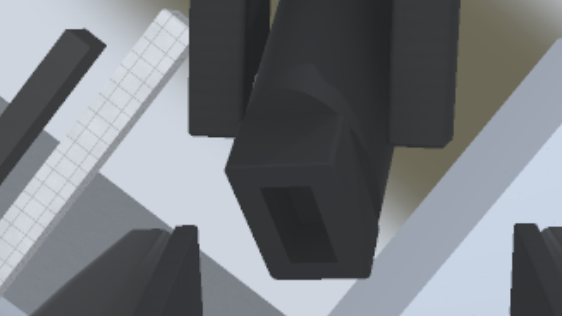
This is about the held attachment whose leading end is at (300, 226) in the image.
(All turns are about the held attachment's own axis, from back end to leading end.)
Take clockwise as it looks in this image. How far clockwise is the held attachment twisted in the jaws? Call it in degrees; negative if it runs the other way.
-8
